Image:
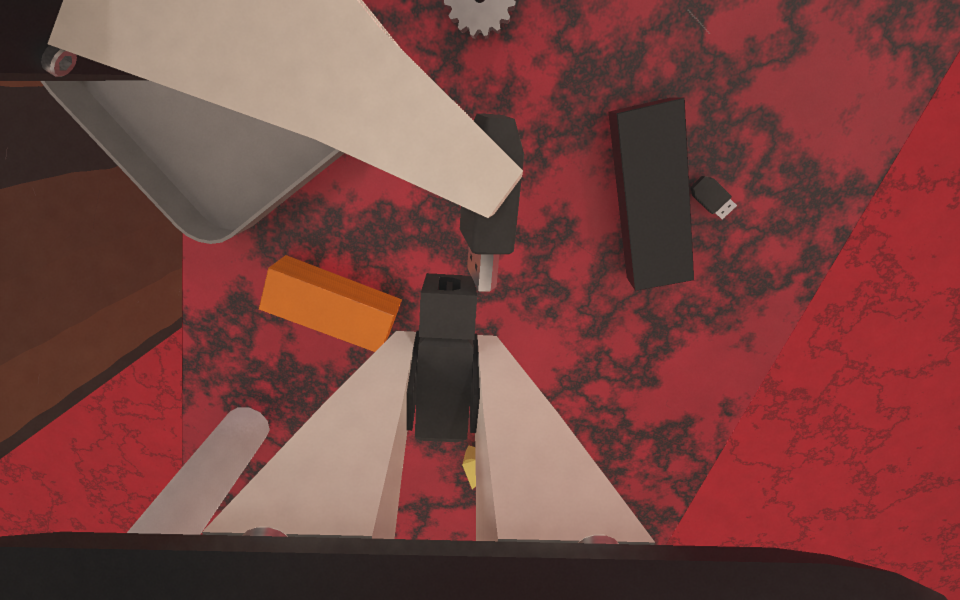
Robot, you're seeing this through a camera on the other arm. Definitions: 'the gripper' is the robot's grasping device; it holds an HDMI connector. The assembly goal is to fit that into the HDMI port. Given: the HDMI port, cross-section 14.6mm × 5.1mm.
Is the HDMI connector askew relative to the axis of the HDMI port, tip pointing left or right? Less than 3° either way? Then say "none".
none
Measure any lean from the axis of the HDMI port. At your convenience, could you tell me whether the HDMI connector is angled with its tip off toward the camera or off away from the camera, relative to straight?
Away
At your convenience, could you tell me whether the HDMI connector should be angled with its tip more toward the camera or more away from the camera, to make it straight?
Toward
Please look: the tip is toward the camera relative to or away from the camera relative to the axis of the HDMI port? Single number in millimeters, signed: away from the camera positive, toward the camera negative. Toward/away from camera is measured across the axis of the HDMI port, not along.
-3
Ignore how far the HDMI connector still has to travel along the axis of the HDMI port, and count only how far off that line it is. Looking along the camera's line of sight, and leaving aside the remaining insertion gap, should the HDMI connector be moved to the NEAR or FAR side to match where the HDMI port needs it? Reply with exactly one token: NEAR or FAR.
FAR
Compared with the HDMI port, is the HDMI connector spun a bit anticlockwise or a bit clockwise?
anticlockwise
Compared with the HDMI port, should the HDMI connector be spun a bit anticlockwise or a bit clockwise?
clockwise
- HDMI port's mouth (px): (449, 283)
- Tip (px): (482, 279)
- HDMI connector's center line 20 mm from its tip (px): (488, 192)
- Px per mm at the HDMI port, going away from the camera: 0.9
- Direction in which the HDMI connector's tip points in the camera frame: [-0.07, 0.91, 0.41]
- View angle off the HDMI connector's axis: 68°
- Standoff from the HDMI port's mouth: 2 mm
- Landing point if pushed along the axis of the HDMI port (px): (481, 288)
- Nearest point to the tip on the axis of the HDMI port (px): (450, 274)
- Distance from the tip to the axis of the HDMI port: 8 mm
